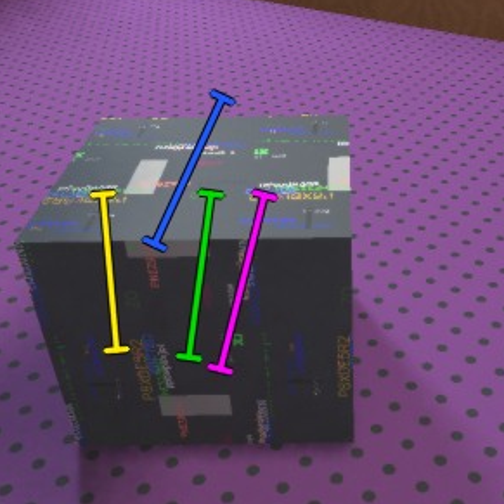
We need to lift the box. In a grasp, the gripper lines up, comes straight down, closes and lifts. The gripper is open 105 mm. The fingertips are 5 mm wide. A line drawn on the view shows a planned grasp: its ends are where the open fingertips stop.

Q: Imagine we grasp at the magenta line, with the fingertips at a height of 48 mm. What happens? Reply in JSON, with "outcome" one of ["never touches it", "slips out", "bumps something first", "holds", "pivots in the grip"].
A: {"outcome": "holds"}
